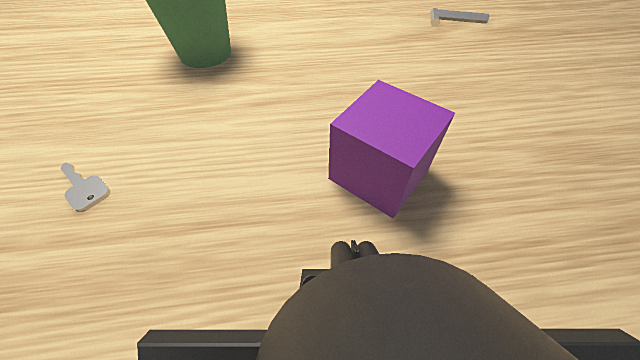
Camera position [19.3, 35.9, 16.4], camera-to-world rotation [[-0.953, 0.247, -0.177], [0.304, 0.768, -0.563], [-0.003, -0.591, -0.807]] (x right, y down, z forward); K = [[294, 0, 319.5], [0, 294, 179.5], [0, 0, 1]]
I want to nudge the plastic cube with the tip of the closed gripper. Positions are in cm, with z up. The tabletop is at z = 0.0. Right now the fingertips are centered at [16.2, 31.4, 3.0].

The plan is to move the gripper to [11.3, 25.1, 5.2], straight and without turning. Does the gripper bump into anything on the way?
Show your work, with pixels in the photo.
Path of the gripper's tip: [353, 259] to [398, 116]
Height above the table: 3.0 cm to 5.2 cm
After 4.3 cm, a finger hits the plastic cube at [397, 165].
Answer: Yes

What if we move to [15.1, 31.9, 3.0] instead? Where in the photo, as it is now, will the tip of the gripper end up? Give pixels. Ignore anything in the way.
[381, 262]

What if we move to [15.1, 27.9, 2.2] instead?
[347, 201]

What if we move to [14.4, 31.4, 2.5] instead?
[386, 251]

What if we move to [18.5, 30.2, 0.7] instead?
[302, 266]

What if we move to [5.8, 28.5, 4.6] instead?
[513, 142]
